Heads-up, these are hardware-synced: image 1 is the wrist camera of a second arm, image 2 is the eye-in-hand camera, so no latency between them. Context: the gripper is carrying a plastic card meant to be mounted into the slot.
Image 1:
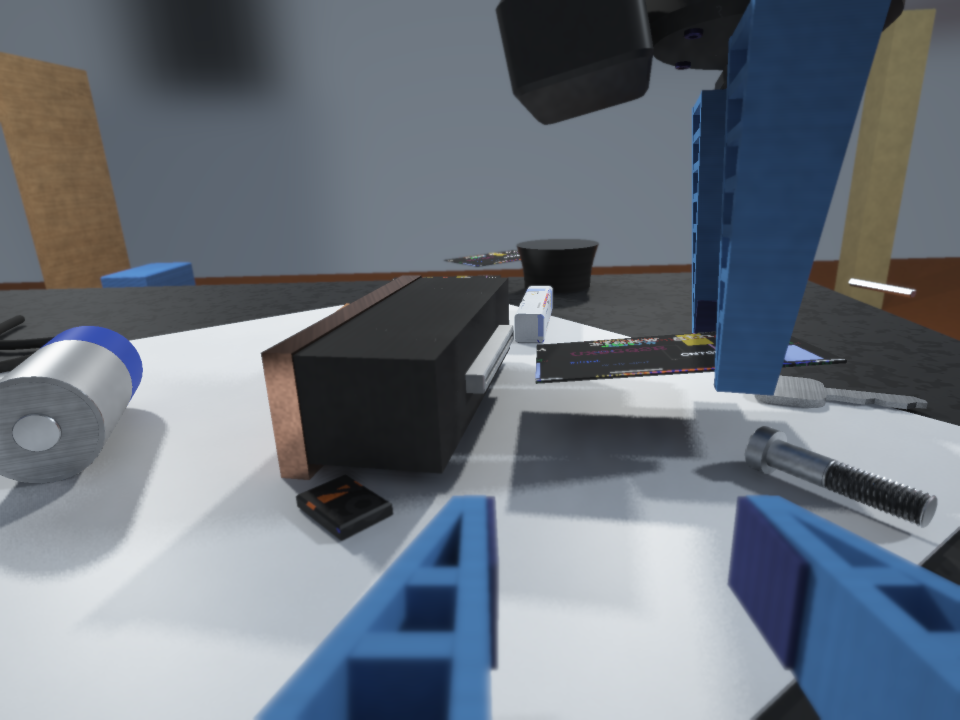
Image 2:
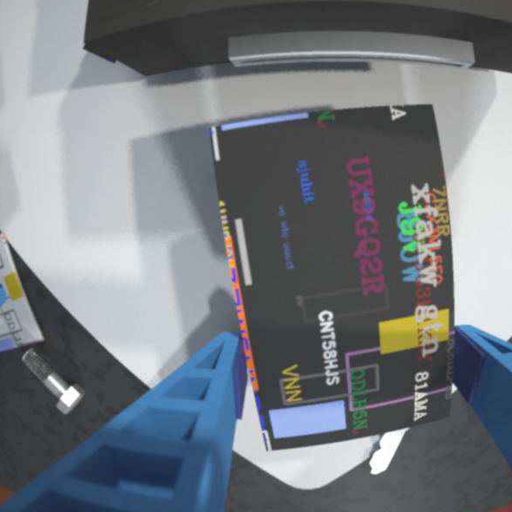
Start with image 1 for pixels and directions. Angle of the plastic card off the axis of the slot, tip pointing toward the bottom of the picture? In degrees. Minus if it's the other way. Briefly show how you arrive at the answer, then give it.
Tip at (536, 361)
50 mm back along its center line: (688, 350)
If it were straight, that would be at (691, 366)
The difference has a component of 15.7 px toward the top of the picture
At about 3.08 px/mm, that's 15.7 / 3.08 = 5.1 mm
Its tail end leans asin(5.1 / 50) = 6° that way, so its tip points toward the bottom of the picture
=> +6

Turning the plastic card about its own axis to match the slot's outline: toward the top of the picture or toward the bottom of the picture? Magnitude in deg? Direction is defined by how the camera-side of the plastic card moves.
5° down

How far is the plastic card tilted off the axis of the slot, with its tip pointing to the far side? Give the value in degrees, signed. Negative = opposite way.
-5

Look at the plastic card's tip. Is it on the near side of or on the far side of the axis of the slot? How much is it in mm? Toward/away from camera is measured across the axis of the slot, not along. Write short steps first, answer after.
Image 1: tip at (536, 361), slot at (501, 355)
Image 2: tip at (325, 110), slot at (355, 57)
Let g be the gap along the axis, d the offset away from image 1's camera, and s the offset downward in image 1
s ≈ 2.0 mm
In image 1 it looks 11.9 mm out along the axis: 0.98 g + 0.17 d = 11.9
In image 2 it looks -7.7 mm across the axis (right is positive): 0.89 d - 0.45 s = -7.7
Solving: g = 13.5 mm, d = -7.6 mm
=> 7.6 mm to the near side

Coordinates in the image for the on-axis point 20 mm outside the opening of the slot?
(557, 356)

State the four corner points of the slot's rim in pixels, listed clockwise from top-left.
(512, 332), (512, 336), (486, 384), (485, 378)

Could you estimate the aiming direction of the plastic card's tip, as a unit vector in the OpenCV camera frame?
[-0.99, 0.07, 0.12]

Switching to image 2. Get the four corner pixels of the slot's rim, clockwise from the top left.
(241, 61), (462, 64), (459, 67), (243, 63)

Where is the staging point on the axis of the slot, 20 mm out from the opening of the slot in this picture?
(360, 138)

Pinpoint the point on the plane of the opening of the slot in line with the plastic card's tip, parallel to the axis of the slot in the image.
(322, 56)

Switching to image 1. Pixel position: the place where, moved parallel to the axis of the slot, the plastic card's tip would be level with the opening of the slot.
(497, 360)
